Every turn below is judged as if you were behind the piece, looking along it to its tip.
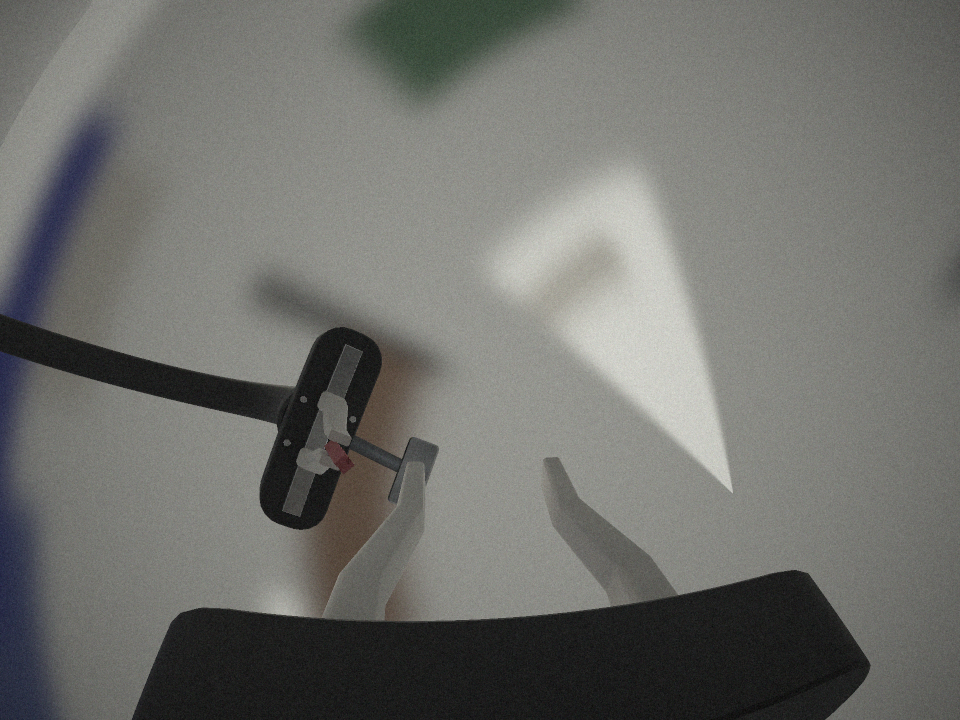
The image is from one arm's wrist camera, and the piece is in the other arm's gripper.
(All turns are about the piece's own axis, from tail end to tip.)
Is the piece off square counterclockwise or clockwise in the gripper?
counterclockwise
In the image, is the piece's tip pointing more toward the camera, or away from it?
toward
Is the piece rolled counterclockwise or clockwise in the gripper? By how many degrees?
29 degrees counterclockwise
